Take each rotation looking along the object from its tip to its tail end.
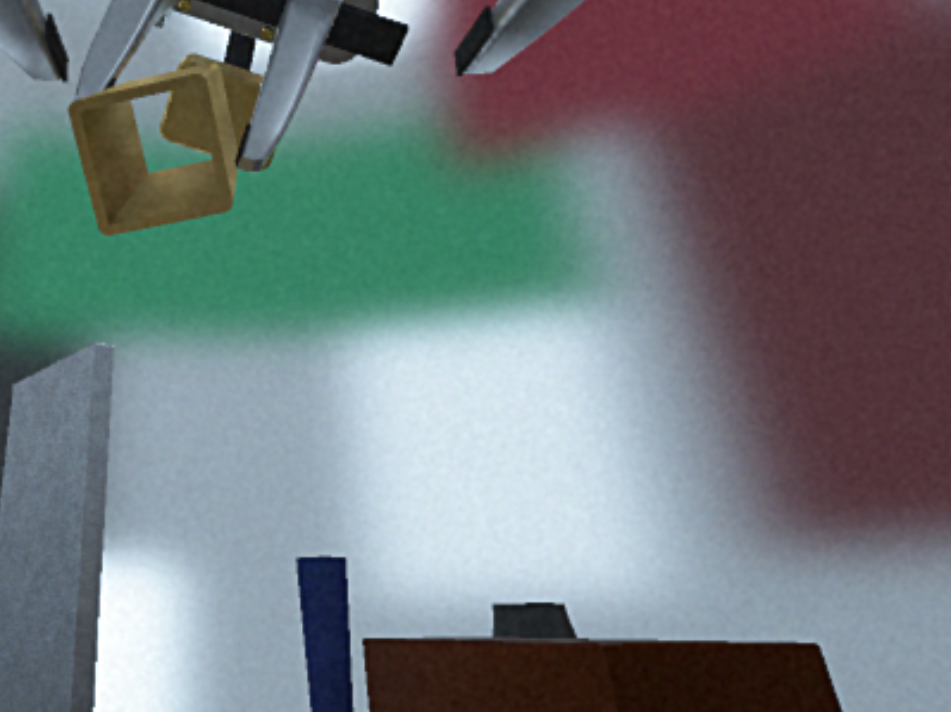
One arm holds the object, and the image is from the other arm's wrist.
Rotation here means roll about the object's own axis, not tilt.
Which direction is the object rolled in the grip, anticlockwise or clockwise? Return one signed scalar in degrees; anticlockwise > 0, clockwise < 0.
31
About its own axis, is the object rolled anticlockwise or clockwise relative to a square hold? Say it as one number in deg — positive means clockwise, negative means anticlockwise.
-31
